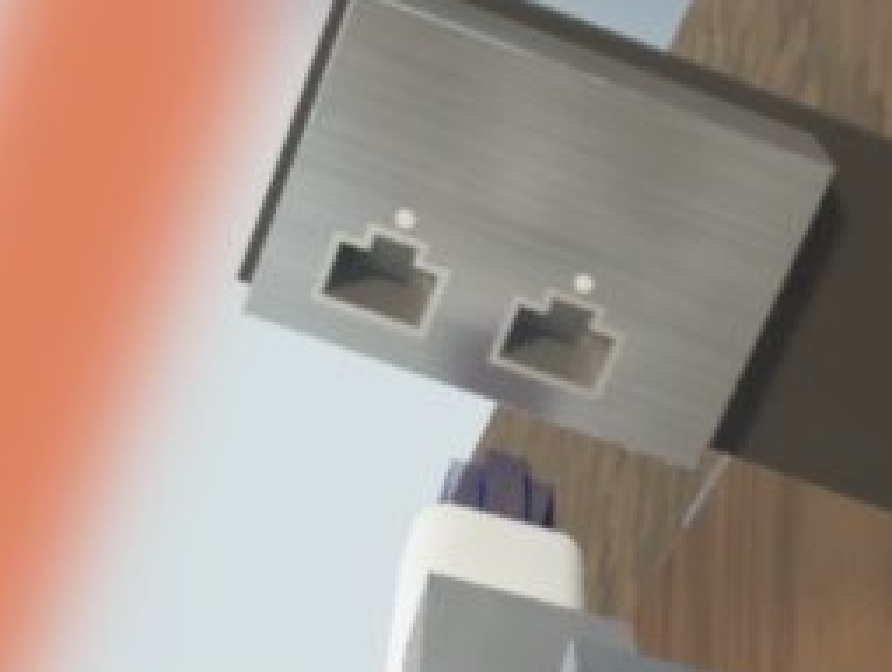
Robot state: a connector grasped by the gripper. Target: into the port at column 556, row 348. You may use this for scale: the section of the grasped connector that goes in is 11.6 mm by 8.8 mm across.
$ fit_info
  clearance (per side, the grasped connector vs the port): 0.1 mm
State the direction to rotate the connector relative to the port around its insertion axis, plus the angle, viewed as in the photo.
clockwise, 5°
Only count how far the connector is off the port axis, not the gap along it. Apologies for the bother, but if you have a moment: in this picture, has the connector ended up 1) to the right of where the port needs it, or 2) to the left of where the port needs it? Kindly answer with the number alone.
2
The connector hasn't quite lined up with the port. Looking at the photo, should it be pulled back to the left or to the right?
It should be pulled back to the right.
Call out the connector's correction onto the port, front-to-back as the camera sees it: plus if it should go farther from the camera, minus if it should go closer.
-12.3 mm
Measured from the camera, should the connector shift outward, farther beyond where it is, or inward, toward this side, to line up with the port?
Inward
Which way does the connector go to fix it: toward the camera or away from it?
Toward the camera, 12.3 mm.
